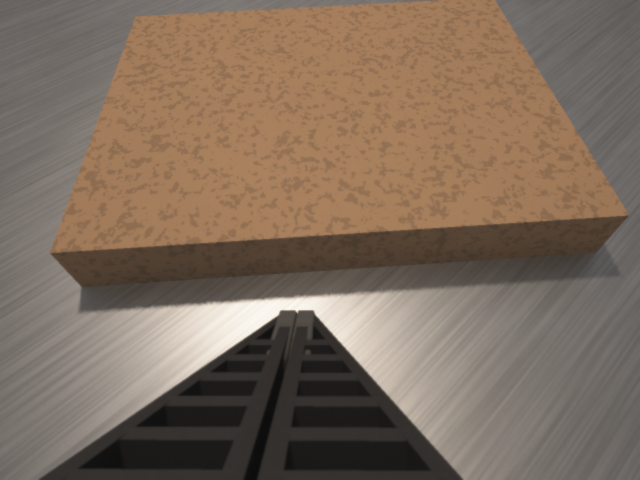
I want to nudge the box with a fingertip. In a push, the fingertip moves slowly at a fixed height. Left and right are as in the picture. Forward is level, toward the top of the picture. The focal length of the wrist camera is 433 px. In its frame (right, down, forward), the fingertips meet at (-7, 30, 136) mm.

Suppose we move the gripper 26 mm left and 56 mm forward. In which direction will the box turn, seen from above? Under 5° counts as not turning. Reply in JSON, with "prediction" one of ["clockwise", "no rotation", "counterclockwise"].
{"prediction": "clockwise"}

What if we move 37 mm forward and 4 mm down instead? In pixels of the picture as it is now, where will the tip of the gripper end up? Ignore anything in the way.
(301, 244)

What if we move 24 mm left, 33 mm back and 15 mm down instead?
(216, 461)
